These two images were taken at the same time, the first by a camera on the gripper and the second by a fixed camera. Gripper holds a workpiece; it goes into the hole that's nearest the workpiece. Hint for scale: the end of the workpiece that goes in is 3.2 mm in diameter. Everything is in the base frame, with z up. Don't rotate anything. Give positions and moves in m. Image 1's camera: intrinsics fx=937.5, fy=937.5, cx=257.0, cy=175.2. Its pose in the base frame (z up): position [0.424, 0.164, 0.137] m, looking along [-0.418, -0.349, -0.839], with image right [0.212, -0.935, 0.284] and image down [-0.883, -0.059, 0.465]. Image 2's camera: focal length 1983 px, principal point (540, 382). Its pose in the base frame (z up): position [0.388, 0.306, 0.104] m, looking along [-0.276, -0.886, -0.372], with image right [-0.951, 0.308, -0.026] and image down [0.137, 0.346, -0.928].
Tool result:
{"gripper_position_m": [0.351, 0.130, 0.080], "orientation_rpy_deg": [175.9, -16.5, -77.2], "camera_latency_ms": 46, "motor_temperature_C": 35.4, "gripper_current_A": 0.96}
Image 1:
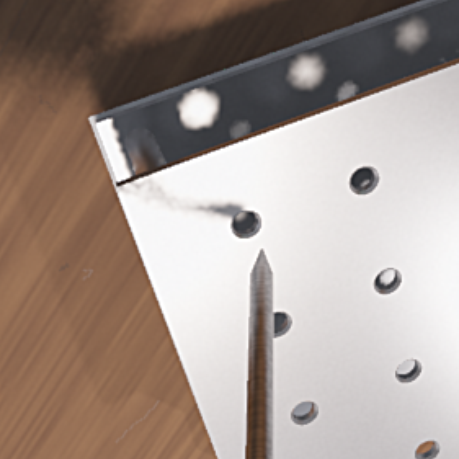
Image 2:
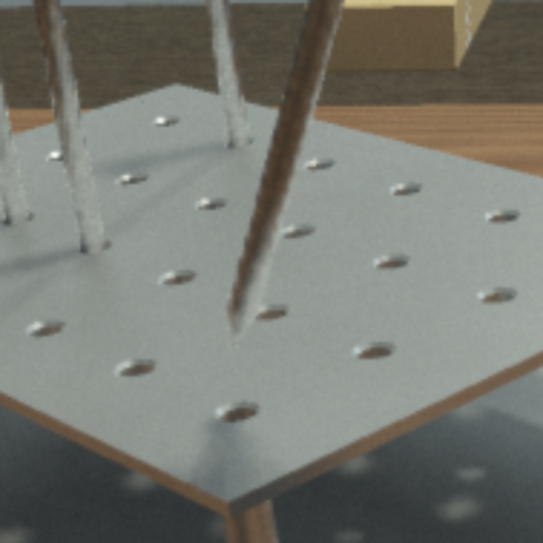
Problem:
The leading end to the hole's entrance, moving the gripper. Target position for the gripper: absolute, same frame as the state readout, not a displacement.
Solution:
[0.351, 0.130, 0.073]
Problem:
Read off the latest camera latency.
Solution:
46 ms
